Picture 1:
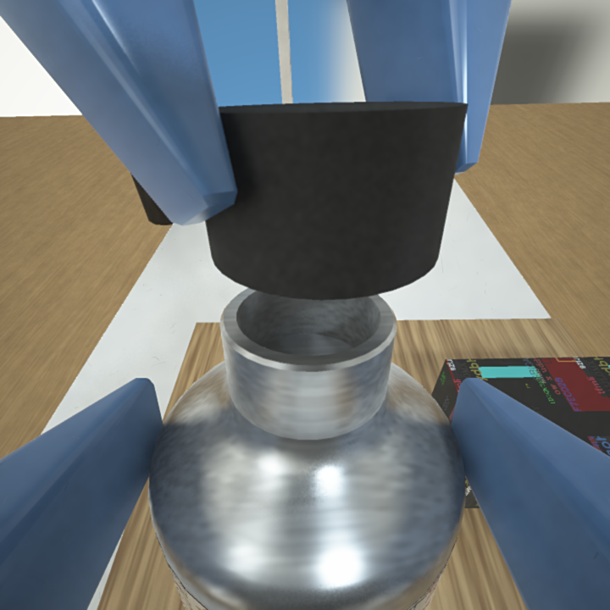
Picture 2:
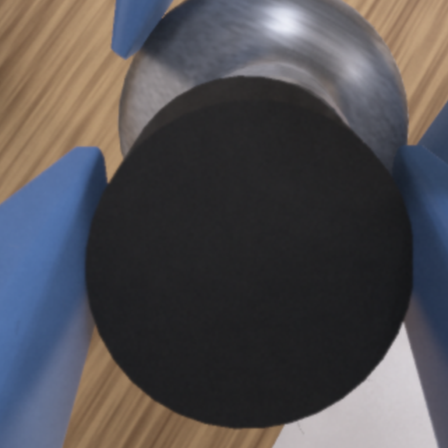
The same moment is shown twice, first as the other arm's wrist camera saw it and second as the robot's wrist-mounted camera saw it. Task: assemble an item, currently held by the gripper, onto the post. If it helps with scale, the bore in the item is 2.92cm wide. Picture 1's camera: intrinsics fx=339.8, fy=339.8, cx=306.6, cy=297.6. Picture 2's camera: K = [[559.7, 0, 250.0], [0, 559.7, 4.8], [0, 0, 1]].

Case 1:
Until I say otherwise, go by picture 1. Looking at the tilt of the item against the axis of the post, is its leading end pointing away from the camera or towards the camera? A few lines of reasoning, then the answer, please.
If it were straight, the item would be seen about 70° from end-on
It's seen about 68° from end-on
Its rear end leans 70 - 68 = 2° towards the camera, so its leading end points away from the camera
Answer: Away
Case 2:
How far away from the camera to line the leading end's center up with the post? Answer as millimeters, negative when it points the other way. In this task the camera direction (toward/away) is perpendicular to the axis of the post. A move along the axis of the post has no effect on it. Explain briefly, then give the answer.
Picture 1: leading end at [323, 244], post at [308, 310]
Picture 2: leading end at [245, 199], post at [268, 167]
Let g be the gap along the axis, d the offset away from picture 1's camera, and s the offset to the right in picture 1
s ≈ 2.1 mm
In picture 1 it looks 10.1 mm out along the axis: 0.86 g + 0.52 d - 0.01 s = 10.1
In picture 2 it looks -3.5 mm across the axis (right is positive): -0.66 d - 0.75 s = -3.5
Solving: g = 10.0 mm, d = 2.9 mm
Answer: -2.9
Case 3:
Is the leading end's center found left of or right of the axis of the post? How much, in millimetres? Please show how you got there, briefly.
Leading end at [323, 244], post at [308, 310]
Gap along the axis ≈ 10.0 mm
Pushed straight on, it lands at [321, 301]
Its miss has a component of 12.9 px right
Scale that way ≈ 6.14 px/mm
Offset = 12.9 / 6.14 = 2.1 mm
Answer: Right, 2.1 mm
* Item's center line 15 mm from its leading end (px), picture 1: [323, 135]
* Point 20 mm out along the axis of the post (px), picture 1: [309, 179]
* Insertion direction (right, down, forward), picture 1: [-0.01, 0.87, 0.49]
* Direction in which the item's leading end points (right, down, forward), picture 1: [0.02, 0.86, 0.52]
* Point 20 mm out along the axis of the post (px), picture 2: [274, 221]
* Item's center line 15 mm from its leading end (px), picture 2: [250, 249]
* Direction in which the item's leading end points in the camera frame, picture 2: [-0.04, -0.01, 1.00]
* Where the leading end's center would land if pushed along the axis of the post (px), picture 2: [246, 175]
